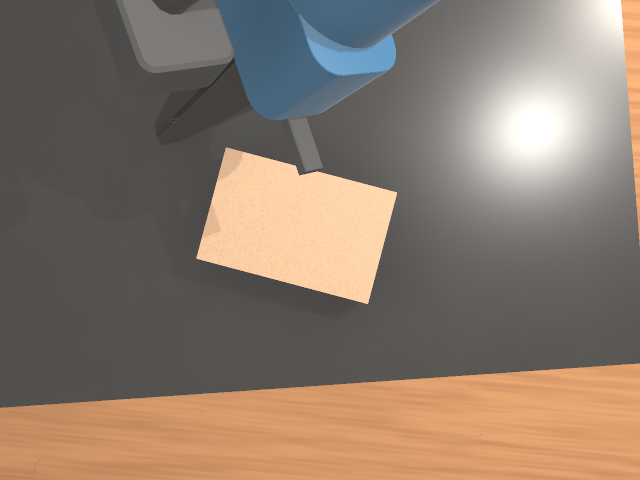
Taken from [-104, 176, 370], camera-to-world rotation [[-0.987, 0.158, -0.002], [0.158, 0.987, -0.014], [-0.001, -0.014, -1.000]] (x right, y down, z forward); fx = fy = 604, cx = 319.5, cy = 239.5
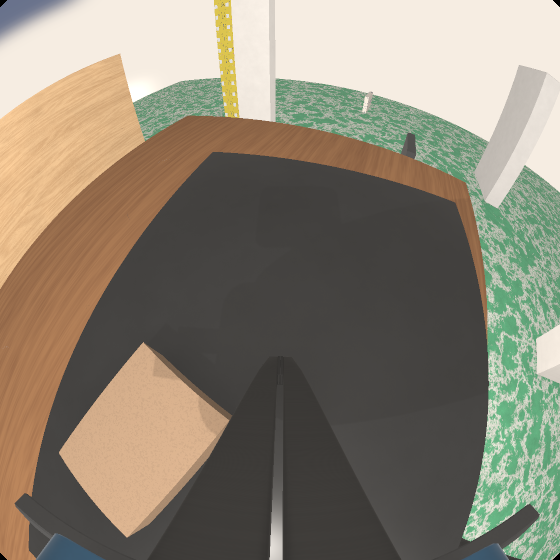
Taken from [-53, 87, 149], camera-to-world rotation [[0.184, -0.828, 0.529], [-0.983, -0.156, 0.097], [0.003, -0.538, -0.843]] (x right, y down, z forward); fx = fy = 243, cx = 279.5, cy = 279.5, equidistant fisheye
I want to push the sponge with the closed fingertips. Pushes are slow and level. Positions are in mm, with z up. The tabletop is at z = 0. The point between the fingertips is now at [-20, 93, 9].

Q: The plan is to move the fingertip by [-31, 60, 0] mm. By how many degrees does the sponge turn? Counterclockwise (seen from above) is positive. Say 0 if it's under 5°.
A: 16

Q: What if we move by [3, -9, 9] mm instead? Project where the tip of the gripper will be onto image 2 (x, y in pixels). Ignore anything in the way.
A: [297, 354]

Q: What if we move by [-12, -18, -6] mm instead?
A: [306, 386]
